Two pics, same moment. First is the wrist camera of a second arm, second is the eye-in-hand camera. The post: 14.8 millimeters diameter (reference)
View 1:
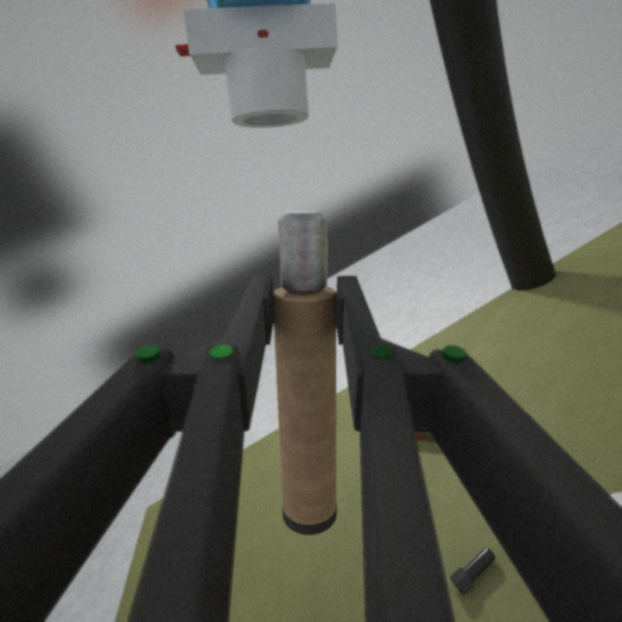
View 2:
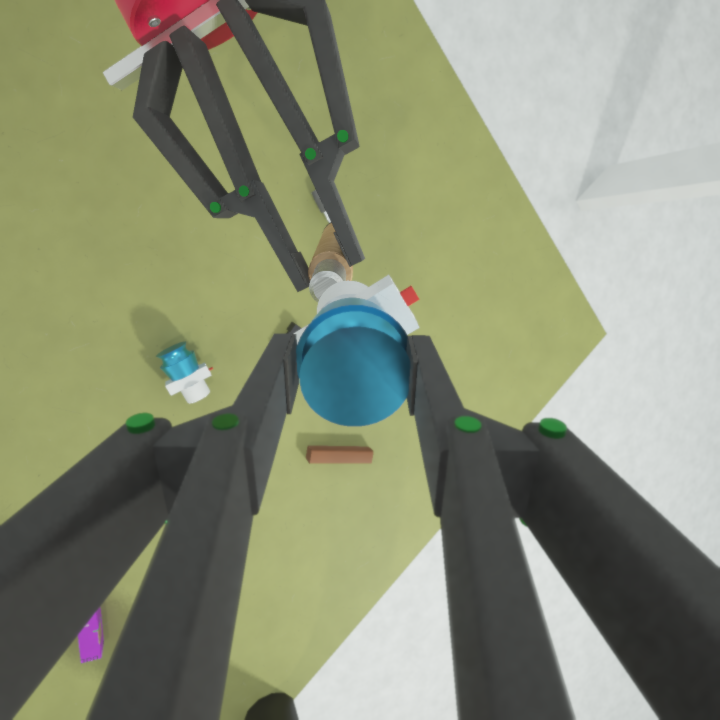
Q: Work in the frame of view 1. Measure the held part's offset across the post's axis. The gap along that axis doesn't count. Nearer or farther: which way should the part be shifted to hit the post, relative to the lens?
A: Nearer
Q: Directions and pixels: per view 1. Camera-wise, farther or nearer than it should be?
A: Farther
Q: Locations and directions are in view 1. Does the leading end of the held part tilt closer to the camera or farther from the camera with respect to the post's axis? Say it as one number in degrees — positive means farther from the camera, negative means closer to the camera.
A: -2
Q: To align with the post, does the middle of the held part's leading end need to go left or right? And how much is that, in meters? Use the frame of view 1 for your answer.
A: right, 0.009 m
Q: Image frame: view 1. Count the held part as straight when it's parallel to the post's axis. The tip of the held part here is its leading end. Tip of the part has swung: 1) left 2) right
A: 2
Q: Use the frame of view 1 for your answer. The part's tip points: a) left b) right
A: b
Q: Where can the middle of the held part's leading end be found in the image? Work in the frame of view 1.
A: [270, 120]
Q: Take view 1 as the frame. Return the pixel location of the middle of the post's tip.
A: [302, 212]
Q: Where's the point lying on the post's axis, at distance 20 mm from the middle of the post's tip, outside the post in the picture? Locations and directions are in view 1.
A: [300, 140]
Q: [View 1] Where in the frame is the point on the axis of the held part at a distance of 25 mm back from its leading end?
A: [261, 22]
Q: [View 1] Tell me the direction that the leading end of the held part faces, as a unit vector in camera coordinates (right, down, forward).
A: [0.08, 0.96, 0.26]
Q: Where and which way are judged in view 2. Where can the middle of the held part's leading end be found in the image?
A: [348, 311]
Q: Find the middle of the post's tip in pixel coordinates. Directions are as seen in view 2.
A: [326, 289]
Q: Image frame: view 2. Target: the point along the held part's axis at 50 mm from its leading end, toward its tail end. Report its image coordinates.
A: [356, 376]
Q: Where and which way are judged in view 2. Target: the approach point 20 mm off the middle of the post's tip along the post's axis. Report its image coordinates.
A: [322, 305]
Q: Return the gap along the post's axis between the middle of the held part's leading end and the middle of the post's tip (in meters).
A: 0.026 m
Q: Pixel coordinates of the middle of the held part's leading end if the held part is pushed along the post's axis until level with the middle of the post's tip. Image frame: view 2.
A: [350, 289]
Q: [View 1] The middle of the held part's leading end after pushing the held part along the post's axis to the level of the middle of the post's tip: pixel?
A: [274, 212]
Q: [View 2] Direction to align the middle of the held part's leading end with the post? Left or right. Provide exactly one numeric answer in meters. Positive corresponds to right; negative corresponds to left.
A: -0.010
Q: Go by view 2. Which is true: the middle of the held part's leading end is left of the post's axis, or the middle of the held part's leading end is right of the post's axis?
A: right
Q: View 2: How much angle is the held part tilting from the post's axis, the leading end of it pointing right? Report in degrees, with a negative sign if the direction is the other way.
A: -4
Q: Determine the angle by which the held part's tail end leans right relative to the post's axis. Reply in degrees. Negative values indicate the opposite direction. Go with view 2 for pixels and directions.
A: 4
